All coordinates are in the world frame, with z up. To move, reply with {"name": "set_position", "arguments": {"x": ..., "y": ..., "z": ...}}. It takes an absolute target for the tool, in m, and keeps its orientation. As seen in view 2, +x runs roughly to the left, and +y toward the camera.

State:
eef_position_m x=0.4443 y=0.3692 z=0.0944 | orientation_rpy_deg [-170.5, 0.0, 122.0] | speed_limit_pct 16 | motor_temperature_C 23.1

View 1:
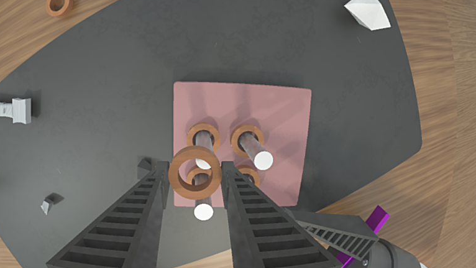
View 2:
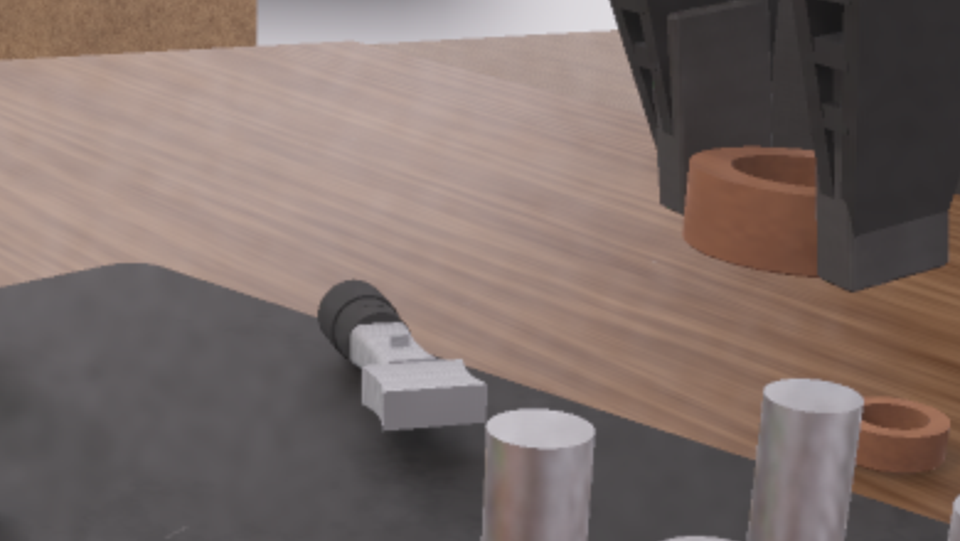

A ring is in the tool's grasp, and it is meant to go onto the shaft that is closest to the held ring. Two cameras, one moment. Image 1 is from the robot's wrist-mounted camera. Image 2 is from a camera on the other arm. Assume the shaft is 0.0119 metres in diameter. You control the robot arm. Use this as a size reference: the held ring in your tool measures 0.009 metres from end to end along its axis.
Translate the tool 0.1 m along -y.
{"name": "set_position", "arguments": {"x": 0.4443, "y": 0.2692, "z": 0.0944}}
